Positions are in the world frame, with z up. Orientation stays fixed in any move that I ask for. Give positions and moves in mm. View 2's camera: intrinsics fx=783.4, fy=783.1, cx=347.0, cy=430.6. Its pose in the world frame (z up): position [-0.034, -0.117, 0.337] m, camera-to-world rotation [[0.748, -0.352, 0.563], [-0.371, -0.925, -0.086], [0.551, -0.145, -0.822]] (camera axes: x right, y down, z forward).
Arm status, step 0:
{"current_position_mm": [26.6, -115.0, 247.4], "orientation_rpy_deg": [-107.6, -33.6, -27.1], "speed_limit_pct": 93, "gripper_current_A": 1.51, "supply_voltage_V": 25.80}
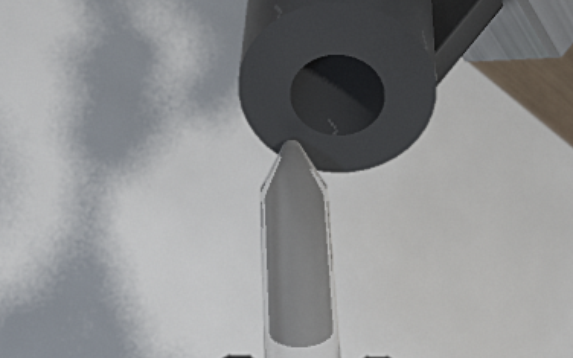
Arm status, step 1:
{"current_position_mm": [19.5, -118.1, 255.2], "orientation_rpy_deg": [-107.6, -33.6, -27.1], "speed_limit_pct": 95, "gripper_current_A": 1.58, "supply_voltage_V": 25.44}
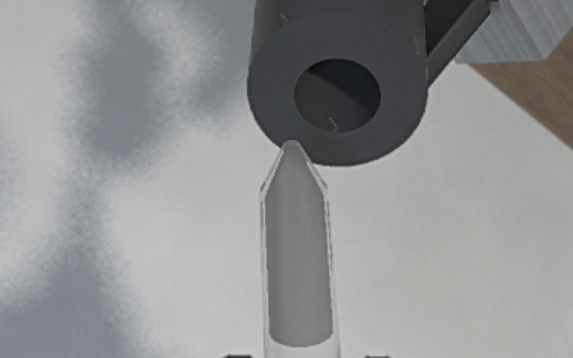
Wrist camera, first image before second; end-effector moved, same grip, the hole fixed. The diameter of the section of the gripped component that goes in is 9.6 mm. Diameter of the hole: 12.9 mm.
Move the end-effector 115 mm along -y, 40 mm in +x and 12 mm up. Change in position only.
[40.0, -115.0, 12.0]

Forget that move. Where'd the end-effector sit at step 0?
[26.6, -115.0, 247.4]

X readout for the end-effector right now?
19.5 mm
